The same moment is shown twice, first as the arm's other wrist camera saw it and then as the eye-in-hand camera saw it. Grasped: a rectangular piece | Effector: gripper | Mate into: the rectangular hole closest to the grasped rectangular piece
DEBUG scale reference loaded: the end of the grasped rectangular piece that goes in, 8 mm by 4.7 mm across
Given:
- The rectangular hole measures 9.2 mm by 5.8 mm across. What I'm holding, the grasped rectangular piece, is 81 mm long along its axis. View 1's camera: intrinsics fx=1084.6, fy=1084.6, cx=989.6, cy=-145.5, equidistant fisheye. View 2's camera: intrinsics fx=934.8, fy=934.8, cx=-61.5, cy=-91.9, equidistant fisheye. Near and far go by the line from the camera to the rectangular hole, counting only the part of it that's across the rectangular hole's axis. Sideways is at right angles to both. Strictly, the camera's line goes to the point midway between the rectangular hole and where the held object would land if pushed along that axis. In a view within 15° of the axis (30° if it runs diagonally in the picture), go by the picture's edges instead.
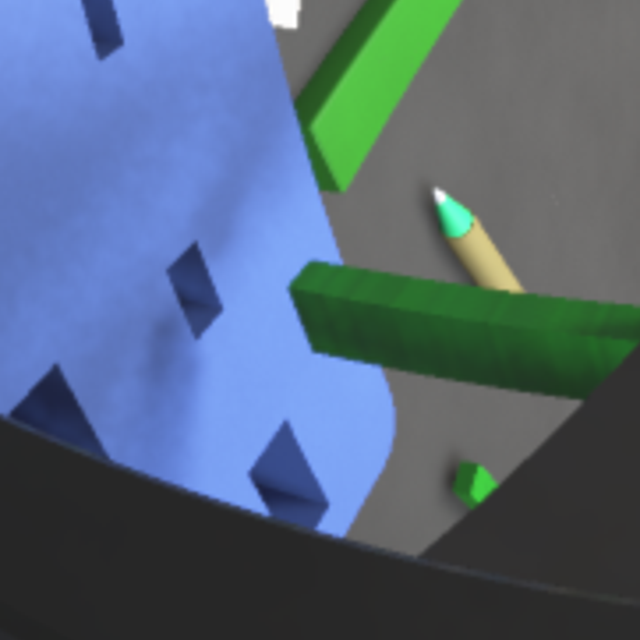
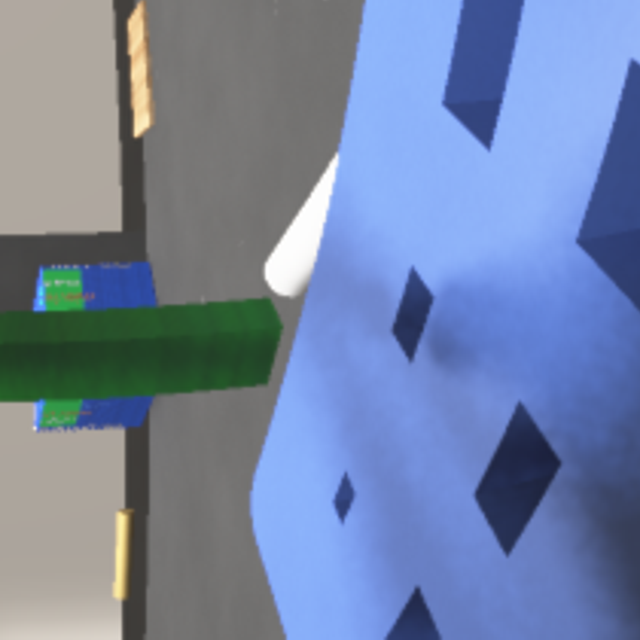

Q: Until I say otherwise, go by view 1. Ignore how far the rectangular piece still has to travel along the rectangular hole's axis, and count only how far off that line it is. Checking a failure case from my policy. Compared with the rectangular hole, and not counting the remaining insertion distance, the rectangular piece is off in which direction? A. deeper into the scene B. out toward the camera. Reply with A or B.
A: B

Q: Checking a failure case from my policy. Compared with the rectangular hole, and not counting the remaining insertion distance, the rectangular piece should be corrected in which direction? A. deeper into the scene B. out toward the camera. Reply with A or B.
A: A

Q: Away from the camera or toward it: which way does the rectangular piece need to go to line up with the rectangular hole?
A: away

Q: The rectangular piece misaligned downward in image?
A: No

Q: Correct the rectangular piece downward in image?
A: Yes

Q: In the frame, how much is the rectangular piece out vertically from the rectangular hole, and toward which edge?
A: 1.1 mm, toward the top edge
